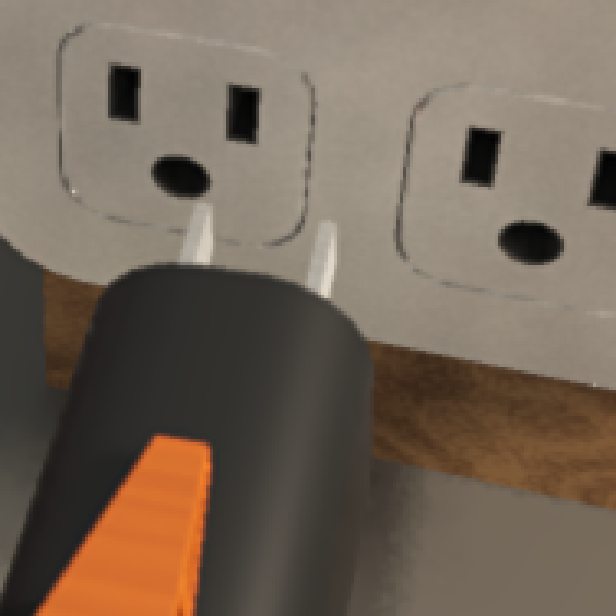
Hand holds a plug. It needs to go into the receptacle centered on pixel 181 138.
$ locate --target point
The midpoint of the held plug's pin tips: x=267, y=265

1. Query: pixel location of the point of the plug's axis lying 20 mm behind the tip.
x=229, y=418
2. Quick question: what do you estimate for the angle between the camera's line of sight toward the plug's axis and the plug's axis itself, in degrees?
48.7 deg
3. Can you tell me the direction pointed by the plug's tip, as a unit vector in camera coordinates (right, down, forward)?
[0.29, -0.60, 0.74]
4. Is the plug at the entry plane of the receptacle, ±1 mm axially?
No
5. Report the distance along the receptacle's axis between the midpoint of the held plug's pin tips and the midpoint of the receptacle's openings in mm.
9.6 mm
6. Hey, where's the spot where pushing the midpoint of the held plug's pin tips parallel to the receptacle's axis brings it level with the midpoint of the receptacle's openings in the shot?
x=283, y=200
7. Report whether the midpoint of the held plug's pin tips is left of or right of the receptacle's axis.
Right
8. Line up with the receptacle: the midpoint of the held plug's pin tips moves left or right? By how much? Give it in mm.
Left, 12.1 mm
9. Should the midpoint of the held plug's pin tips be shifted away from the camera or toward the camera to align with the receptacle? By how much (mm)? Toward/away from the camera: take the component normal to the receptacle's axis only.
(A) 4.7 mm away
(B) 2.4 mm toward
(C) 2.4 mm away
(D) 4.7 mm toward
D
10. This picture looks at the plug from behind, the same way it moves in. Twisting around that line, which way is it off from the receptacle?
Counterclockwise.
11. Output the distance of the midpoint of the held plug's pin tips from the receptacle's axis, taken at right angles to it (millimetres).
13.0 mm
